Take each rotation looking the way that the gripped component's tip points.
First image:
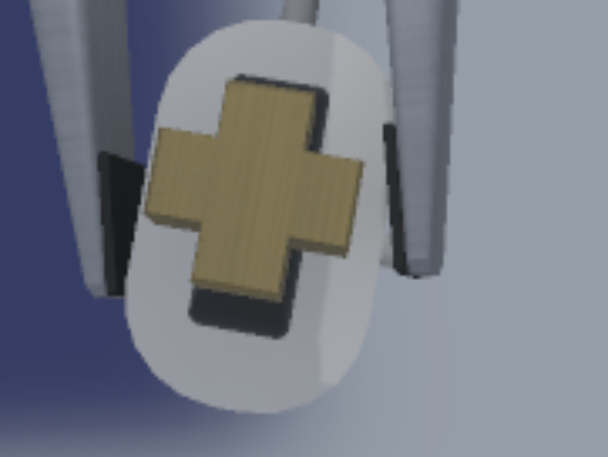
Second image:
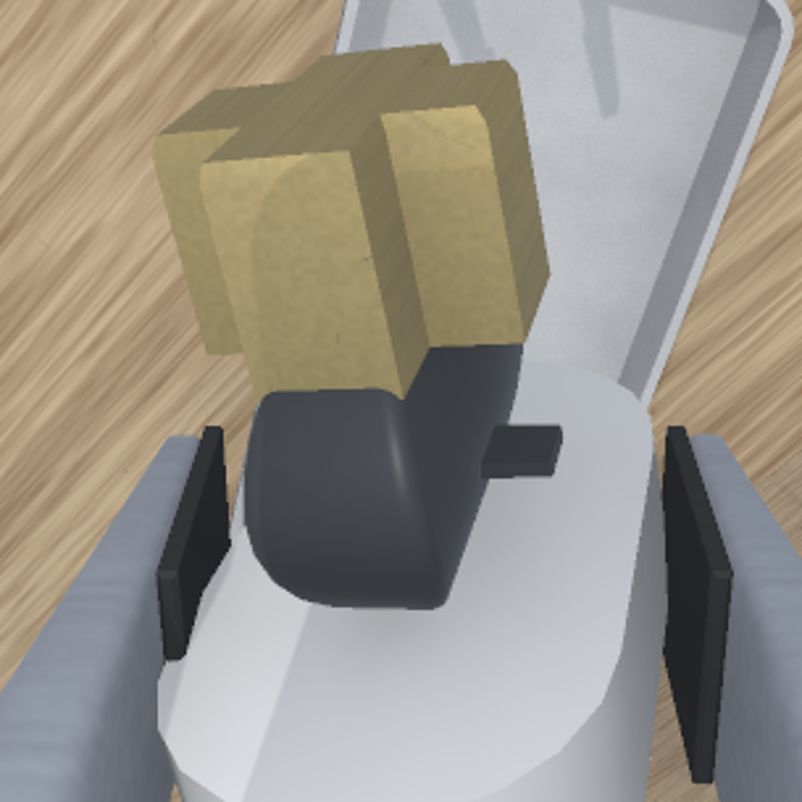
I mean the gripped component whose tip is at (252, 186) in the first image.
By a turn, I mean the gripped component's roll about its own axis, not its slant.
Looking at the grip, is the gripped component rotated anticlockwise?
Yes

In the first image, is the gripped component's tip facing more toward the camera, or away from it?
Toward
